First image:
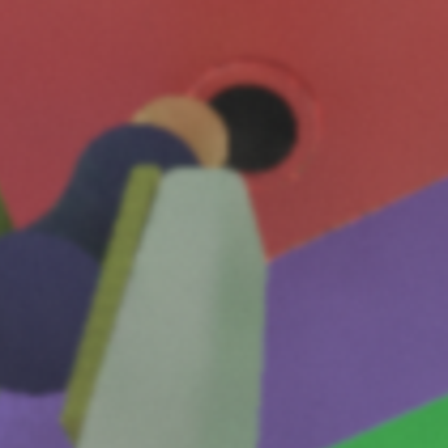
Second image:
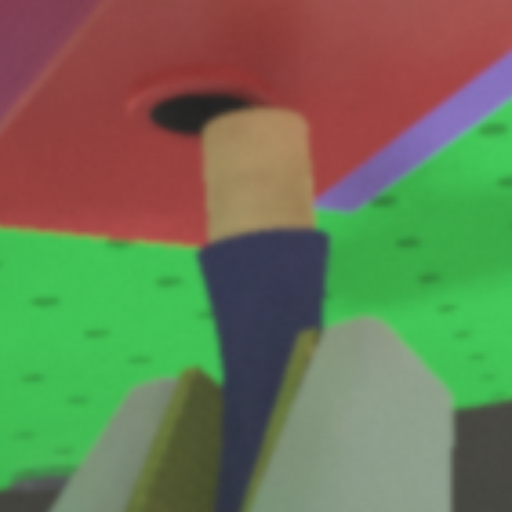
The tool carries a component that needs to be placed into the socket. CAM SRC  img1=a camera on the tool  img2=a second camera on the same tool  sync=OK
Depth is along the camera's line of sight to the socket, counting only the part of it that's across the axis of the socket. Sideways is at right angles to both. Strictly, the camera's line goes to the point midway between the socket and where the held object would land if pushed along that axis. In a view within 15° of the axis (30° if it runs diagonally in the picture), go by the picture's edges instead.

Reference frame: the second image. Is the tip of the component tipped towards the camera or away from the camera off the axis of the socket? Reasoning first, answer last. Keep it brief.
Tip at (255, 126)
20 mm back along its center line: (271, 336)
If it were straight, that would be at (252, 332)
The difference has a component of 6.6 px away from the camera
At about 3.45 px/mm, that's 6.6 / 3.45 = 1.9 mm
Its rear end leans asin(1.9 / 20) = 5° that way, so its tip points towards the camera
=> towards
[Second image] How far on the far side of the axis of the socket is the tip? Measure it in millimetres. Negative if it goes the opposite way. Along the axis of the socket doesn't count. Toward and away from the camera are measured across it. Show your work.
The second image: tip at (255, 126), socket at (203, 115)
The first image: tip at (178, 142), socket at (248, 128)
Let g be the gap along the axis, d the offset away from the second image's camera, and s the offset to the right in the second image
s ≈ 4.7 mm
In the second image it looks 1.1 mm out along the axis: 0.89 g + 0.45 d - 0.01 s = 1.1
In the first image it looks 3.8 mm out along the axis: 0.48 g - 0.86 d - 0.17 s = 3.8
Solving: g = 3.1 mm, d = -3.6 mm
=> -3.6
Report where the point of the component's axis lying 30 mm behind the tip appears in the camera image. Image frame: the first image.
(60, 281)
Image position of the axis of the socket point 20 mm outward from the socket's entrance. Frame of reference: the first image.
(193, 237)
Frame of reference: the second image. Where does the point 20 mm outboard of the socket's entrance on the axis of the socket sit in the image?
(196, 315)
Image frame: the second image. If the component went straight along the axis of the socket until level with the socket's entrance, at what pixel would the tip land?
(255, 97)
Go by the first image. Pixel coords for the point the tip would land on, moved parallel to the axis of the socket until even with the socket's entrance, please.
(187, 127)
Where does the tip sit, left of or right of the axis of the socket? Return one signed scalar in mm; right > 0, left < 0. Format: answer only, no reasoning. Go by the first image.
-5.2
